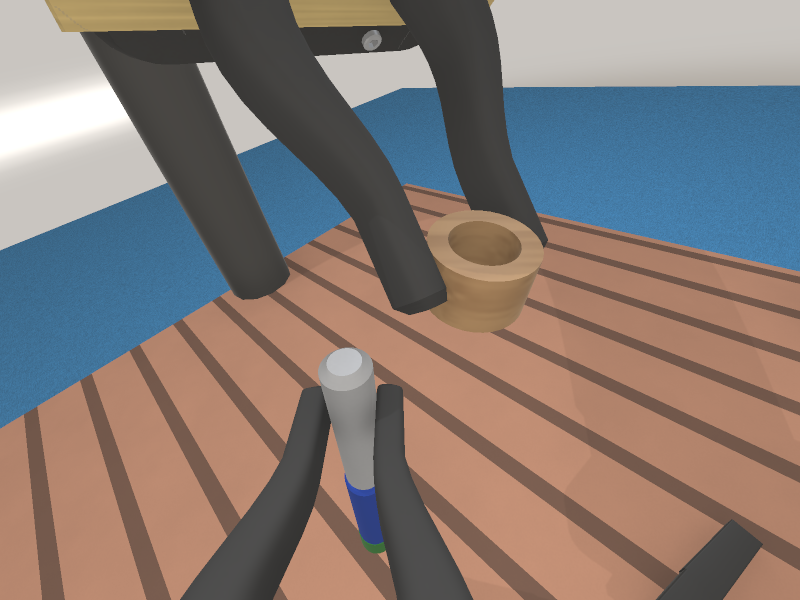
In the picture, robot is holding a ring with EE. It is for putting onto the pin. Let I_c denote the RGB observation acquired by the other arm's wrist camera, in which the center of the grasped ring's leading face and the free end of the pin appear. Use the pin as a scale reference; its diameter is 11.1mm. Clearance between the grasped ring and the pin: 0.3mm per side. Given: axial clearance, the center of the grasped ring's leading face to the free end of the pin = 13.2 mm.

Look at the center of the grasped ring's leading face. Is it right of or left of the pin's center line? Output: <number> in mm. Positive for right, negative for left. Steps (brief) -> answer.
Leading end at (471, 294), pin at (344, 361)
Gap along the axis ≈ 13.2 mm
Pushed straight on, it lands at (465, 343)
Its miss has a component of 120.9 px right
Scale that way ≈ 4.93 px/mm
Offset = 120.9 / 4.93 = 24.5 mm
=> 24.5

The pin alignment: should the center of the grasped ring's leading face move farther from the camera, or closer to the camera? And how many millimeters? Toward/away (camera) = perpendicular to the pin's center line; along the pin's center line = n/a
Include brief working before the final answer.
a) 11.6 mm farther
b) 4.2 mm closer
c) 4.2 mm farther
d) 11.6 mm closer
Leading end at (471, 294), pin at (344, 361)
Gap along the axis ≈ 13.2 mm
Pushed straight on, it lands at (465, 343)
Its miss has a component of 15.7 px farther from the camera
Scale that way ≈ 3.76 px/mm
Offset = 15.7 / 3.76 = 4.2 mm
=> b

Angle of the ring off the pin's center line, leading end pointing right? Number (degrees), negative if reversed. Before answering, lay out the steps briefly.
Leading end at (471, 294)
10 mm back along its center line: (482, 251)
If it were straight, that would be at (477, 247)
The difference has a component of 3.1 px right
At about 6.11 px/mm, that's 3.1 / 6.11 = 0.5 mm
Its tail end leans asin(0.5 / 10) = 3° that way, so its leading end points left
=> -3

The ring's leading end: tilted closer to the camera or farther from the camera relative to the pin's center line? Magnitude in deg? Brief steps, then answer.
Leading end at (471, 294)
10 mm back along its center line: (482, 251)
If it were straight, that would be at (477, 247)
The difference has a component of 3.9 px closer to the camera
At about 3.43 px/mm, that's 3.9 / 3.43 = 1.1 mm
Its tail end leans asin(1.1 / 10) = 6° that way, so its leading end points farther from the camera
=> farther, 6°
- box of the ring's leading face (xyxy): [421, 261, 522, 333]
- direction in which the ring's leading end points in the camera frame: [-0.03, 0.70, 0.71]
